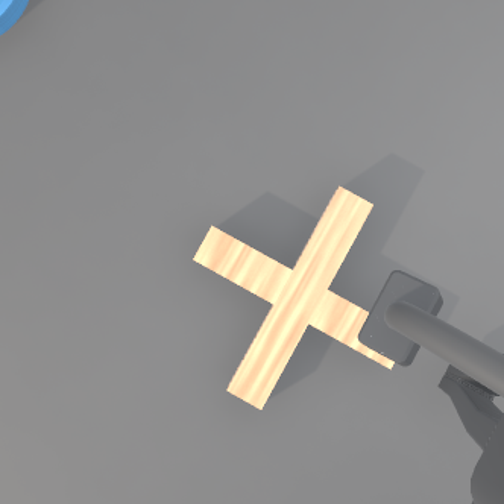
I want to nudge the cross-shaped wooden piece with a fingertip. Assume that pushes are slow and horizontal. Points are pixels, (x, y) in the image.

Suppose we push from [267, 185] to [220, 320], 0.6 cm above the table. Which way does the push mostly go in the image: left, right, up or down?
down

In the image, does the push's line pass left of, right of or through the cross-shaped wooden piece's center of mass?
Left of it

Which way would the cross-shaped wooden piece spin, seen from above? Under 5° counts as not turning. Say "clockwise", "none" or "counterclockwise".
counterclockwise
